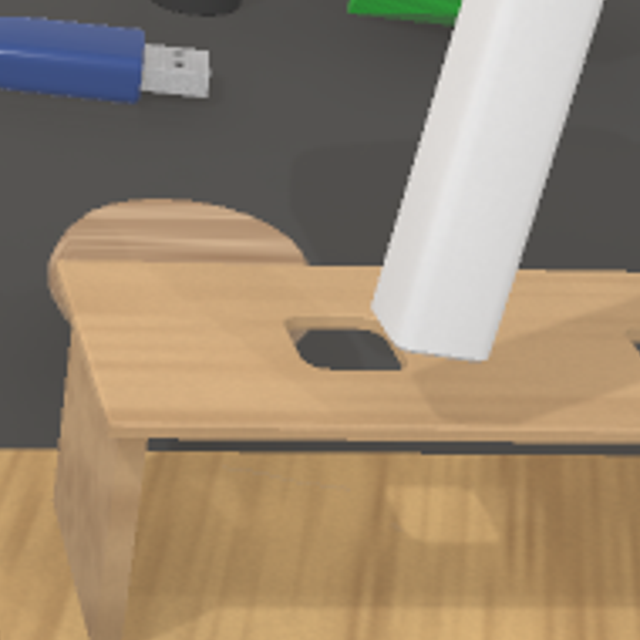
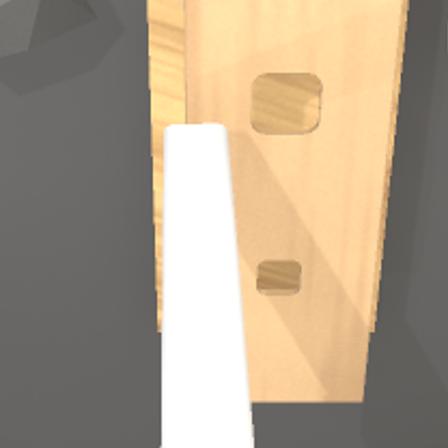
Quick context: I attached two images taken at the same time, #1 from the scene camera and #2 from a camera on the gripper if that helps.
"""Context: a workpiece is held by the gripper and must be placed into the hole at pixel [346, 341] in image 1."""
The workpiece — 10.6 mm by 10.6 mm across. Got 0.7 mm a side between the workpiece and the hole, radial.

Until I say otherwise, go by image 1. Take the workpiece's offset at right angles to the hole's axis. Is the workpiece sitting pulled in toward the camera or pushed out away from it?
Pulled in toward the camera, 13.6 mm.
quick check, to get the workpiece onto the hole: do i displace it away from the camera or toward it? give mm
away from the camera, 13.6 mm
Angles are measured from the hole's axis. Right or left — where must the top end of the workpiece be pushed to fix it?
It must be pushed to the left.
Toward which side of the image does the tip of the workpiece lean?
Left
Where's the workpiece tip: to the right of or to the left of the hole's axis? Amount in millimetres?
8.3 mm right
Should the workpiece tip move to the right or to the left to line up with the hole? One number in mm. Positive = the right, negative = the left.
-8.3
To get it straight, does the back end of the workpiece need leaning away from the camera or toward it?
Toward the camera
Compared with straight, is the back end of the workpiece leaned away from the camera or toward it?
Away from the camera
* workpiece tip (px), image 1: [427, 335]
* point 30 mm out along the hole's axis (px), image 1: [386, 92]
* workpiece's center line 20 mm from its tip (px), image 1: [483, 158]
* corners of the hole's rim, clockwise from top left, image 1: [279, 314], [383, 316], [414, 370], [307, 368]
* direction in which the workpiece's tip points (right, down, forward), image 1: [-0.21, 0.93, 0.31]
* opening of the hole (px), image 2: [286, 105]
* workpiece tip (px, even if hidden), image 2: [195, 147]
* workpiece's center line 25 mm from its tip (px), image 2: [199, 253]
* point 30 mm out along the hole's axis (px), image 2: [302, 200]
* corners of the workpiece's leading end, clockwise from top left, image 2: [166, 124], [225, 124], [224, 169], [167, 170]
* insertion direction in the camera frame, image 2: [0.00, -0.46, 0.89]
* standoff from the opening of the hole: 9.7 mm
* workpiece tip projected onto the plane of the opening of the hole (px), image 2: [196, 119]
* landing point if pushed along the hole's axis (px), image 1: [413, 416]
